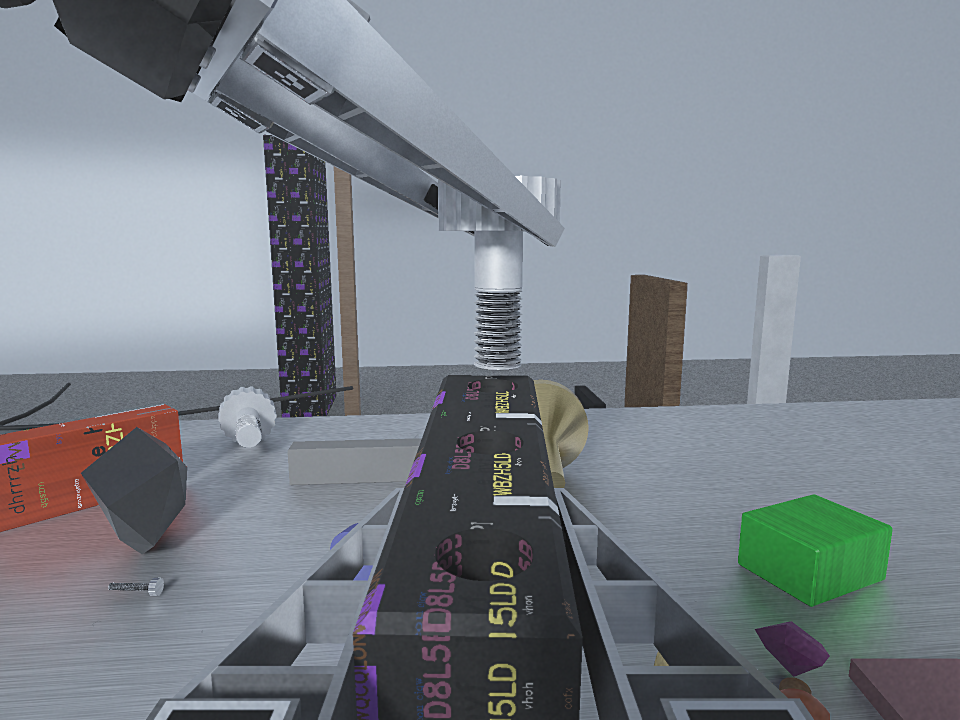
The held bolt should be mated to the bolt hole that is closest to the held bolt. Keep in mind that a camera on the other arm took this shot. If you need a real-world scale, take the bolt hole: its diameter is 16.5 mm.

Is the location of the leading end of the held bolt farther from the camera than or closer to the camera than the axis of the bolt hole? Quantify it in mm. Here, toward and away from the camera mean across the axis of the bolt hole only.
4.8 mm farther

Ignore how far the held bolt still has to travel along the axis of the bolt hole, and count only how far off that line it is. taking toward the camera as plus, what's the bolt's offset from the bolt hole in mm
-4.8 mm

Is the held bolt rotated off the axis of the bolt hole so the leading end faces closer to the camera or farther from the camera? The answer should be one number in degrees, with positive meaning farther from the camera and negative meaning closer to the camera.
-1.9

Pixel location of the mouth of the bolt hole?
(492, 385)

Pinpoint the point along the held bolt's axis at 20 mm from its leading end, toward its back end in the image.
(498, 306)

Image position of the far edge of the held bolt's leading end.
(497, 361)

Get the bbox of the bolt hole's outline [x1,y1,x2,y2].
[467, 379, 518, 392]

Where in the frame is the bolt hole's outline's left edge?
(467, 385)

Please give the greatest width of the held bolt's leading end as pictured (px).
43

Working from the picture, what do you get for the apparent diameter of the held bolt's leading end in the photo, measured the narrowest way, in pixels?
9

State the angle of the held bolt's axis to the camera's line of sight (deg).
78.2

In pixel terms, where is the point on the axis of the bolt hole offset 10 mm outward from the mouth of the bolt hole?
(493, 355)

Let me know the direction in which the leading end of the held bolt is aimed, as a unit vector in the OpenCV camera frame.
[0.00, 0.98, 0.20]

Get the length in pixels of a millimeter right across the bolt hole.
3.1

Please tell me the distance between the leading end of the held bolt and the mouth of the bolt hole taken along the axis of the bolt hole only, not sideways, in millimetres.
5.4

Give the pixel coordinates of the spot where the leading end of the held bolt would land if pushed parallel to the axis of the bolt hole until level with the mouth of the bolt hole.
(497, 381)
